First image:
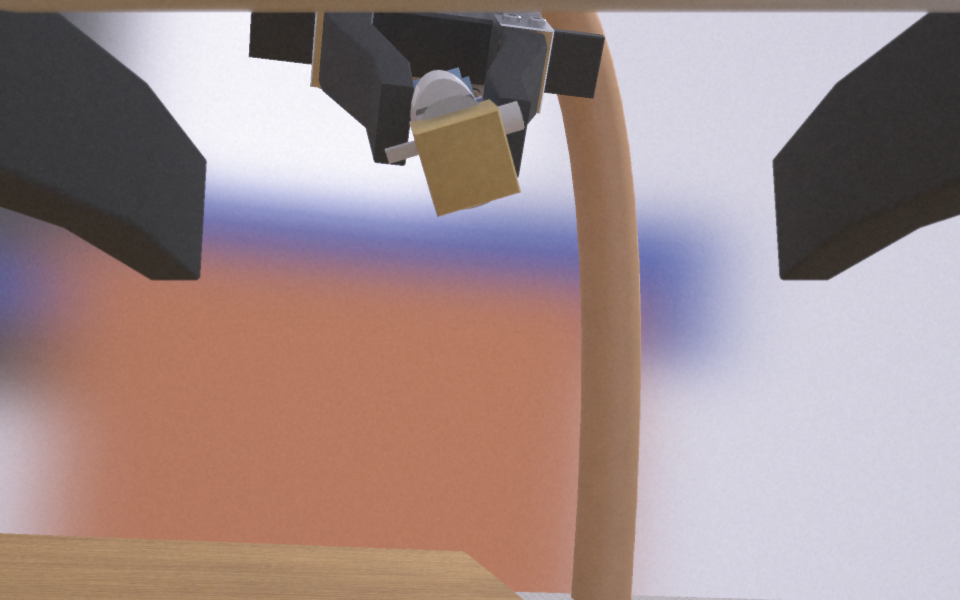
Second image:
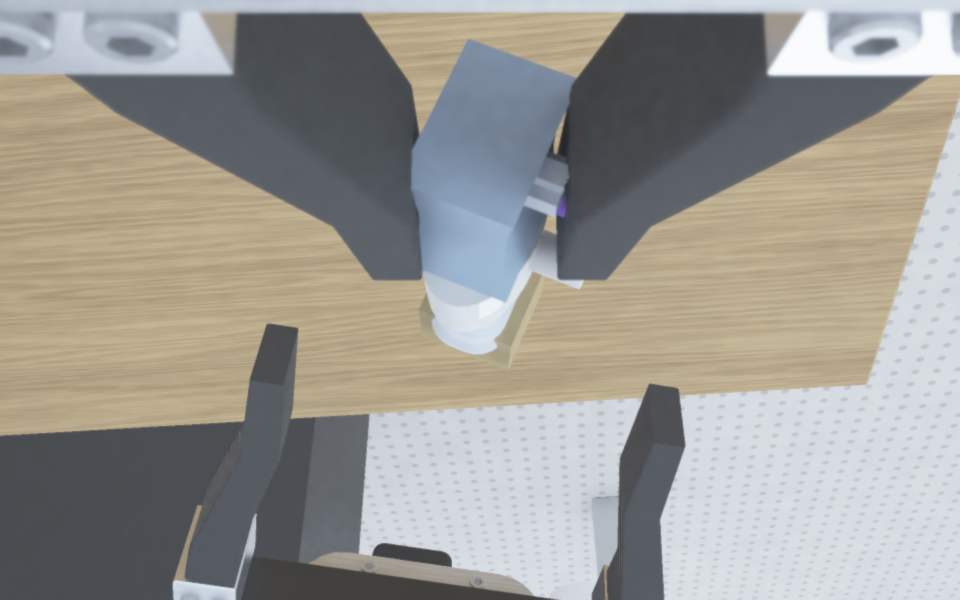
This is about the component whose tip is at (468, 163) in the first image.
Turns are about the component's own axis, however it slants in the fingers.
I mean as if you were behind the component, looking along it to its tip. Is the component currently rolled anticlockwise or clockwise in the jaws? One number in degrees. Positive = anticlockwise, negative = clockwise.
-22.8

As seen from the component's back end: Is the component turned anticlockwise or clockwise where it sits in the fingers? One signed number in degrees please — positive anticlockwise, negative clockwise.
-22.8

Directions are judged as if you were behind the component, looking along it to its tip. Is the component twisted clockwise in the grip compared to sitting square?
Yes

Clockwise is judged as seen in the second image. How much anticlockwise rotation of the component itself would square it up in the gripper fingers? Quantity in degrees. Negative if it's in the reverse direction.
+22.8

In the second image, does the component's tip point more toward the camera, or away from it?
Away
